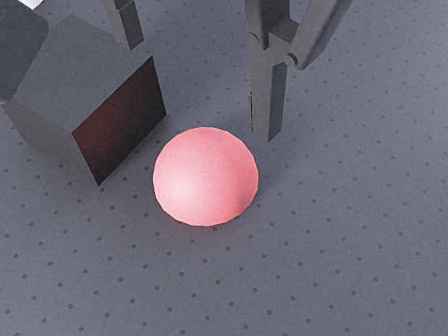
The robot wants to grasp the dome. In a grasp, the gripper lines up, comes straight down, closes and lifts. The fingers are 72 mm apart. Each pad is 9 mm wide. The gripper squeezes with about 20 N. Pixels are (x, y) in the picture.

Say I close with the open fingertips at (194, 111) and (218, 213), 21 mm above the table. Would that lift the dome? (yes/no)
no
